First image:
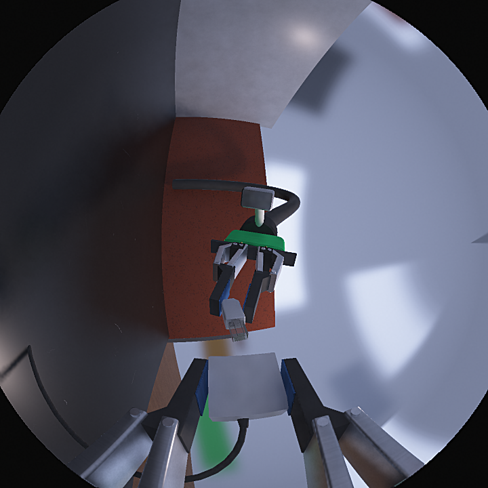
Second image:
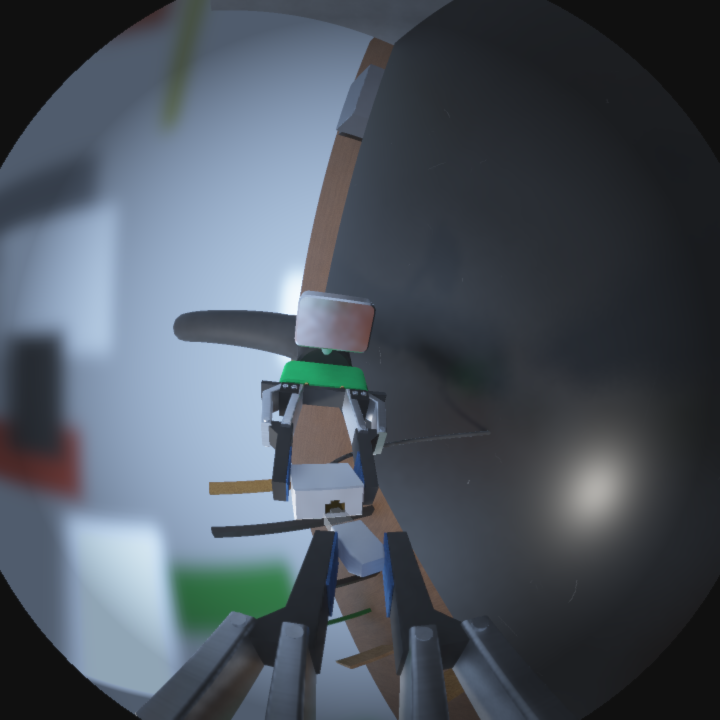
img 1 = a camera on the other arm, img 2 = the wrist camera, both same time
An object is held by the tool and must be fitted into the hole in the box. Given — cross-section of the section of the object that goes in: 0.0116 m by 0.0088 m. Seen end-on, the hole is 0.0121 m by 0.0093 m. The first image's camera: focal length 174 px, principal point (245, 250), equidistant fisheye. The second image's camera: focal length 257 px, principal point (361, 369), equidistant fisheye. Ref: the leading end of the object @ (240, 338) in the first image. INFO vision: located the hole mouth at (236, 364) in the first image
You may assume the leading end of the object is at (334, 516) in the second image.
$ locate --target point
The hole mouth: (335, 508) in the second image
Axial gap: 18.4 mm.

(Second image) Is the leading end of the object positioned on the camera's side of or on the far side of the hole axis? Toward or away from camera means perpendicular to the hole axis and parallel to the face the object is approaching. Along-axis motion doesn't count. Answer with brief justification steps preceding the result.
The second image: tip at (334, 516), hole at (335, 508)
The first image: tip at (240, 338), hole at (236, 364)
Let g be the gap along the axis, d the offset away from the second image's camera, and s the offset to the right in the second image
s ≈ -2.2 mm
In the second image it looks 3.9 mm out along the axis: 0.55 g + 0.84 d + 0.01 s = 3.9
In the first image it looks 19.2 mm out along the axis: 0.9 g - 0.4 d + 0.17 s = 19.2
Solving: g = 18.5 mm, d = -7.4 mm
=> Camera's side

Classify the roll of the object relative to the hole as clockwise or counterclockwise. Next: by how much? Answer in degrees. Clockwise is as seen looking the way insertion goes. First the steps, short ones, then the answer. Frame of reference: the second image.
Across its tip, its midline runs from (323, 518) to (344, 514)
Matched to the hole, that would run from (323, 518) to (344, 514)
So it's rolled about 0°
=> 0°

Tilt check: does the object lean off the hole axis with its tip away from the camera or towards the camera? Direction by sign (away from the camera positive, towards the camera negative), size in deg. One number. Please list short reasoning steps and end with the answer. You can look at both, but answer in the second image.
If it were straight, the object would be seen about 35° from end-on
It's seen about 40° from end-on
Its back end leans 40 - 35 = 5° away from the camera, so its tip points towards the camera
=> -5

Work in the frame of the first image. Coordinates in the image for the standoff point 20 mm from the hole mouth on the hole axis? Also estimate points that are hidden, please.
(234, 341)

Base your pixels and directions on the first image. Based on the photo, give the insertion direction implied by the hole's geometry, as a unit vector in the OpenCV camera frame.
[0.12, 0.45, -0.89]

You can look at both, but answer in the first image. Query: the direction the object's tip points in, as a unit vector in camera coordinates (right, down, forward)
[0.28, 0.41, -0.87]

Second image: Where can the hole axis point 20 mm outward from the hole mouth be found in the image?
(343, 526)

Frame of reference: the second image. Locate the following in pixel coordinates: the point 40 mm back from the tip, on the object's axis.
(371, 565)

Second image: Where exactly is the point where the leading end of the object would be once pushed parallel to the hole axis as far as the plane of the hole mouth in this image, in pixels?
(327, 500)

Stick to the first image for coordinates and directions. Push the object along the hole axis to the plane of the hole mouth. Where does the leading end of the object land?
(243, 359)
